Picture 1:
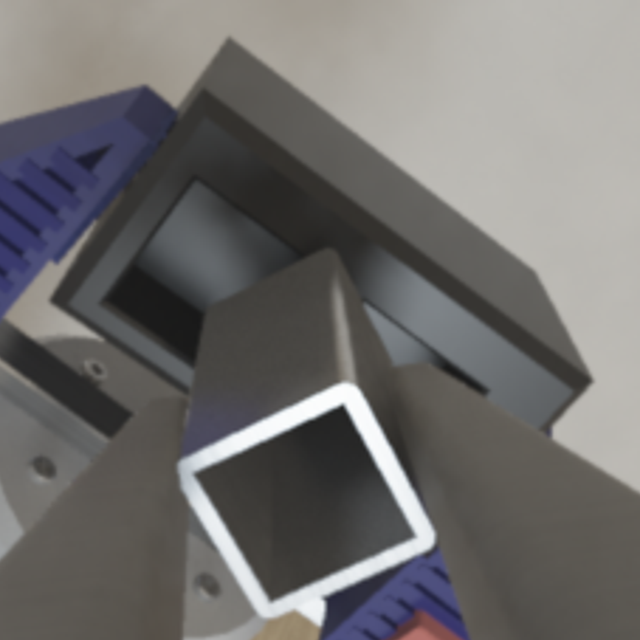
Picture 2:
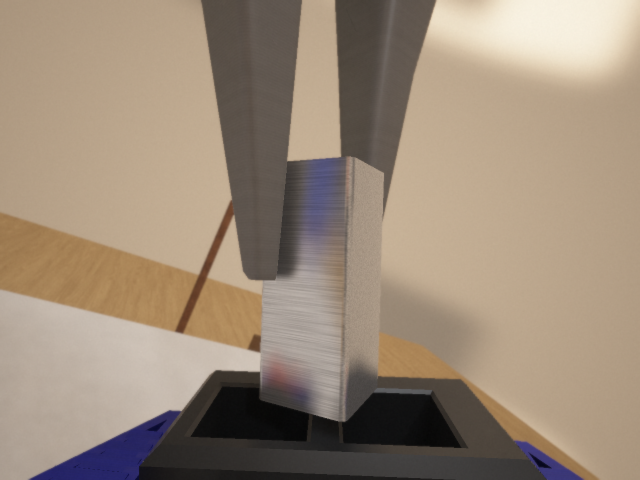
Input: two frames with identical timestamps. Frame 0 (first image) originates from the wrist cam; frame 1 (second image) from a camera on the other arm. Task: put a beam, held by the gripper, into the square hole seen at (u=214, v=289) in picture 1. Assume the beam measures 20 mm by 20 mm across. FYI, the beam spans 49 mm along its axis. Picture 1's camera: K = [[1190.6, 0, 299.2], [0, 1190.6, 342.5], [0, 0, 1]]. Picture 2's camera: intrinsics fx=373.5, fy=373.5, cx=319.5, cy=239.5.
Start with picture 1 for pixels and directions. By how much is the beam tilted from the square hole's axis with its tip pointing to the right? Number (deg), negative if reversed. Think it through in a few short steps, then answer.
Tip at [300, 339]
30 mm back along its center line: [303, 428]
If it were straight, that would be at [296, 436]
The difference has a component of 5.3 px to the right
At about 8.73 px/mm, that's 5.3 / 8.73 = 0.6 mm
Its back end leans asin(0.6 / 30) = 1° that way, so its tip points to the left
Answer: -1
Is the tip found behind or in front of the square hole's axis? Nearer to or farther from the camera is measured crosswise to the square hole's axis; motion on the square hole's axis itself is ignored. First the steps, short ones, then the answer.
Picture 1: tip at [300, 339], square hole at [214, 289]
Picture 2: tip at [321, 392], square hole at [258, 407]
Let g be the gap along the axis, d the offset away from picture 1's camera, and s the offset to the right in picture 1
s ≈ 12.6 mm
In picture 1 it looks 3.9 mm out along the axis: 0.34 g + 0.93 d - 0.11 s = 3.9
In picture 2 it looks 2.5 mm out along the axis: 0.89 g - 0.43 d + 0.15 s = 2.5
Solving: g = 2.9 mm, d = 4.6 mm
Answer: Behind
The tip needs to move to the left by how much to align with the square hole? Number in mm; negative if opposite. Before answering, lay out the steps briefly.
Tip at [300, 339], square hole at [214, 289]
Gap along the axis ≈ 2.9 mm
Pushed straight in, it lands at [300, 331]
Its miss has a component of 90.8 px to the right
Scale that way ≈ 7.18 px/mm
Offset = 90.8 / 7.18 = 12.6 mm
Answer: 12.6
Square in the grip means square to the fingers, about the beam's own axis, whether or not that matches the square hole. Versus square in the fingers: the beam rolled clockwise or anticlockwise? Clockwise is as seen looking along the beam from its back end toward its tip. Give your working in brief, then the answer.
Across its tip, its midline runs from [236, 370] to [365, 307]
Square in the fingers, that would run from [228, 348] to [372, 330]
So it's rolled about 20° anticlockwise
Answer: Anticlockwise
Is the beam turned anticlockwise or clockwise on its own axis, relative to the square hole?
Clockwise
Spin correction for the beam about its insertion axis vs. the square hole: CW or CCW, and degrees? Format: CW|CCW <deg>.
CCW 26
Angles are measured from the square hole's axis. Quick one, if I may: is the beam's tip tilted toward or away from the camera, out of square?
Away
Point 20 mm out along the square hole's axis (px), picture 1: [201, 343]
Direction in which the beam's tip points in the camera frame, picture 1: [-0.01, -0.34, 0.94]
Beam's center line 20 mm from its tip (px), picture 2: [323, 300]
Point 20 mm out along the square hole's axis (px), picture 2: [260, 315]
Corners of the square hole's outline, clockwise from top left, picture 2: [222, 383], [311, 386], [306, 439], [189, 434]
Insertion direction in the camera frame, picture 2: [-0.03, 1.00, 0.05]
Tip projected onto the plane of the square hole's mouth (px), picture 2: [320, 404]
